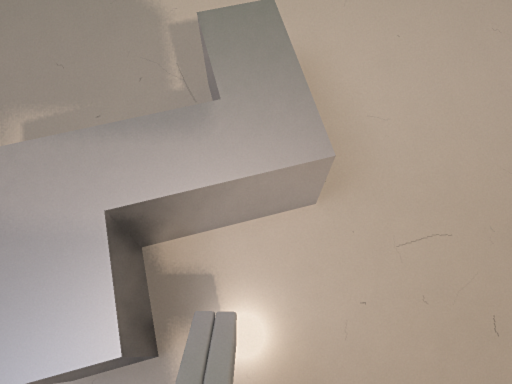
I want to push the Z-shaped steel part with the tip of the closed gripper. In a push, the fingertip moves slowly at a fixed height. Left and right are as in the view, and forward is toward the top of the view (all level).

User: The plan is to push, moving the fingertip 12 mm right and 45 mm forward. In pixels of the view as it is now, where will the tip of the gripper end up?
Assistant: (259, 173)

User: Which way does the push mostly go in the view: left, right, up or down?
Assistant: up

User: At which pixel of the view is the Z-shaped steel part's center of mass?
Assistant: (178, 179)

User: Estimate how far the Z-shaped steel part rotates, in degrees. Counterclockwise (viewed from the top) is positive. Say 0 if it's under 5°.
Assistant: 14

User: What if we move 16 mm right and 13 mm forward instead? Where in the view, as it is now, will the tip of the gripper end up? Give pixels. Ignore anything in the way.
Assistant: (275, 279)

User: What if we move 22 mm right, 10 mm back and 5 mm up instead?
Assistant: (302, 369)
